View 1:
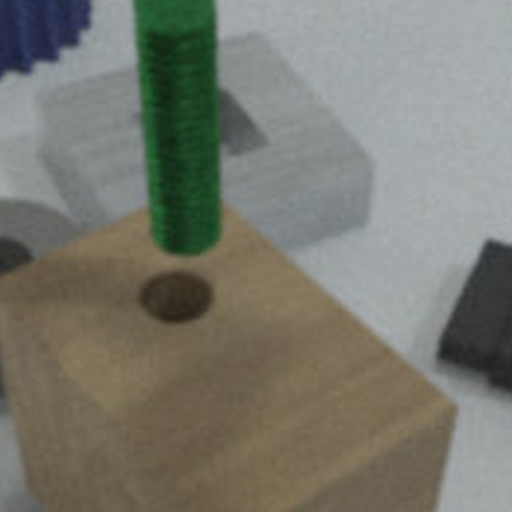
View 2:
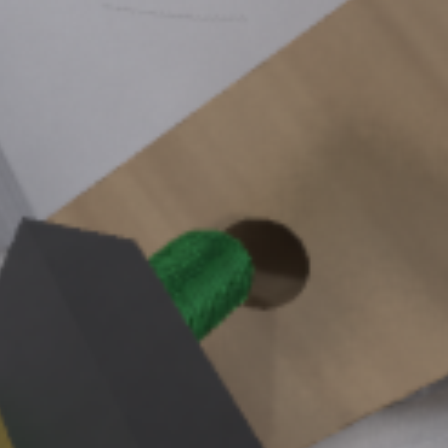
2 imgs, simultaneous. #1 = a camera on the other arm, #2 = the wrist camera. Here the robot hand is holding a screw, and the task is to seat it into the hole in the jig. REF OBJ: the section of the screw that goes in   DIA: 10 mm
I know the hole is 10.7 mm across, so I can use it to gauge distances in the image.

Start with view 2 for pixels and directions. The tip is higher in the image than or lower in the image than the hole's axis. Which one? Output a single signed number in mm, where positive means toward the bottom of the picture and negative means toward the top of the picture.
-1.3

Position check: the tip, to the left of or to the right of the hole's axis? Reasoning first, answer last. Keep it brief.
Tip at (207, 270), hole at (259, 264)
Gap along the axis ≈ 9.7 mm
Pushed straight in, it lands at (238, 248)
Its miss has a component of 23.2 px to the left
Scale that way ≈ 9.3 px/mm
Offset = 23.2 / 9.3 = 2.5 mm
Answer: left
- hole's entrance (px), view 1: (176, 296)
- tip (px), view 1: (186, 234)
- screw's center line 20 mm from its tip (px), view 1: (180, 116)
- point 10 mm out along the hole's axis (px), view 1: (174, 243)
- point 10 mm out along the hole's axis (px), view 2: (228, 287)
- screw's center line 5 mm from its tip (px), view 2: (192, 283)
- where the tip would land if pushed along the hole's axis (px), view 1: (188, 285)

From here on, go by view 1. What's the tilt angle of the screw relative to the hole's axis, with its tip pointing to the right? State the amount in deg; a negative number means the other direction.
1
